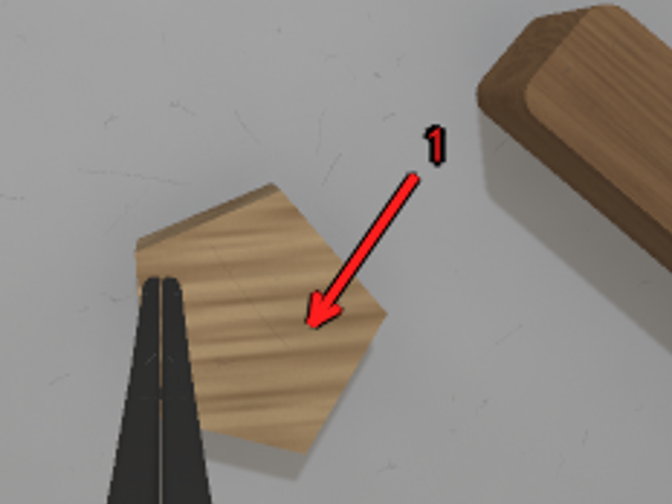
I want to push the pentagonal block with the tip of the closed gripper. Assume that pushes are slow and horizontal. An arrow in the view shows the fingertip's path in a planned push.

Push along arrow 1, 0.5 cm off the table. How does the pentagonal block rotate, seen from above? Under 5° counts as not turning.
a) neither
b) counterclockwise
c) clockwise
c
